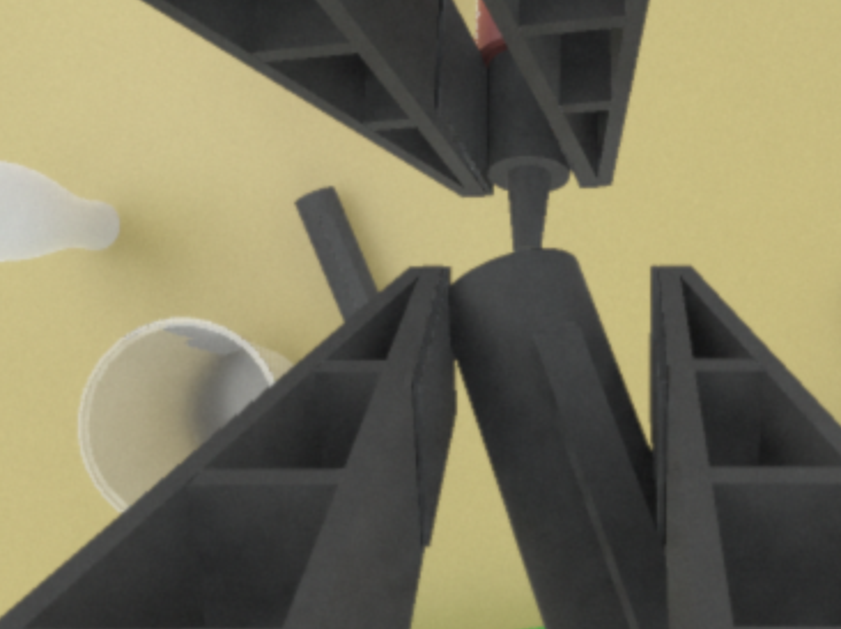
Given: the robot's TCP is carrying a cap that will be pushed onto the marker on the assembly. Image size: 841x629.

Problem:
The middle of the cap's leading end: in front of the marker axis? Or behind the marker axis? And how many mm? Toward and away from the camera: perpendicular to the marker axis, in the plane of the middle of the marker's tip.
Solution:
23 mm in front
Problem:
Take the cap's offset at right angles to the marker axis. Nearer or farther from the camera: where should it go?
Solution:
farther
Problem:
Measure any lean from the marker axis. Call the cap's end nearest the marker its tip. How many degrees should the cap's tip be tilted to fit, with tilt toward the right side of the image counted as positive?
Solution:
20°
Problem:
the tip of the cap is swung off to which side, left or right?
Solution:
left
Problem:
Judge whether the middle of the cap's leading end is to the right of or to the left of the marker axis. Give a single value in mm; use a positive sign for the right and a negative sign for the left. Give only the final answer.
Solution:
-2
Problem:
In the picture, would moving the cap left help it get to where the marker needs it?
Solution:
No
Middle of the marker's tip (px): [527, 251]
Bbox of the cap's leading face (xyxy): [437, 245, 577, 319]
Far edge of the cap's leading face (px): [508, 313]
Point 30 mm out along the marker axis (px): [520, 497]
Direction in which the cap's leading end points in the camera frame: [-0.34, -0.84, 0.42]
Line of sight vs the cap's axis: 67°
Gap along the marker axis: 14 mm
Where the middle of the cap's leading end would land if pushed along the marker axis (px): [512, 160]
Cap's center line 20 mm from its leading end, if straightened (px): [501, 478]
